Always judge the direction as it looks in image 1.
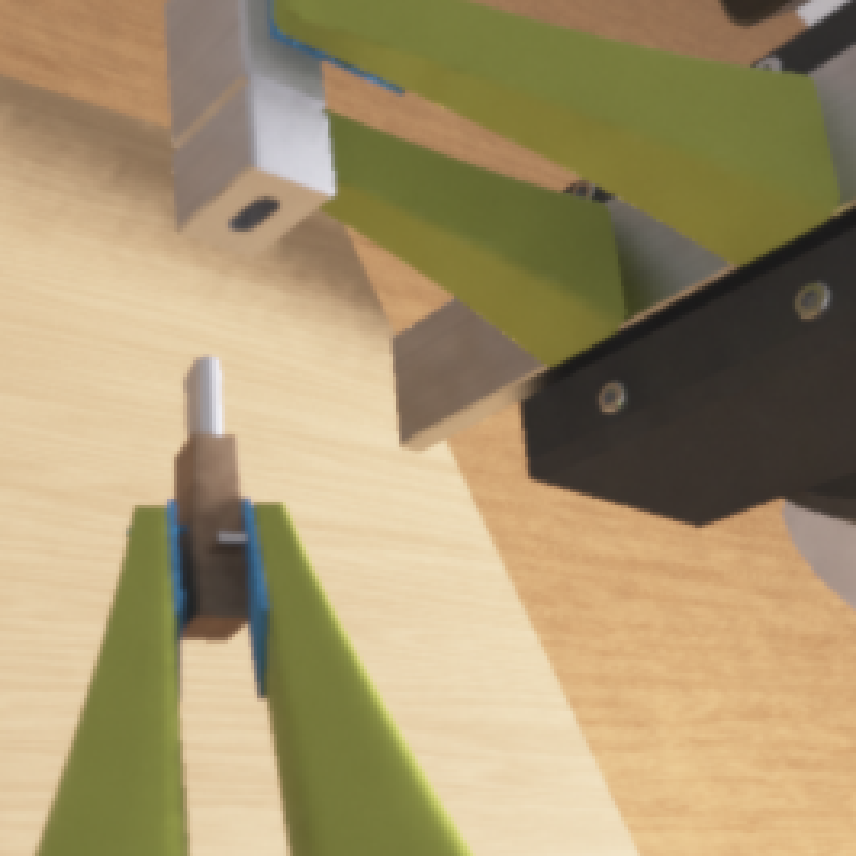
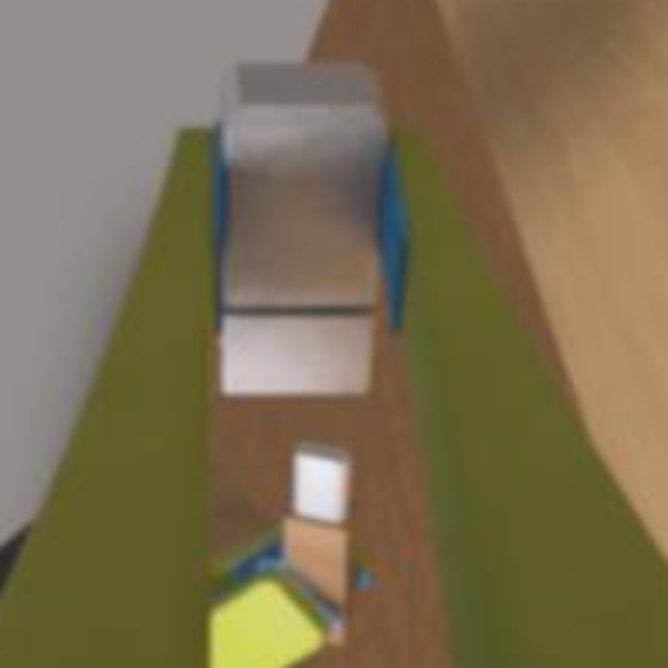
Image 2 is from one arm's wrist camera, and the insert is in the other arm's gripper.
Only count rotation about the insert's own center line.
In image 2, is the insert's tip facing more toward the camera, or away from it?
toward

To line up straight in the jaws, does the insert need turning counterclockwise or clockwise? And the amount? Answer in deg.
counterclockwise, 14 degrees
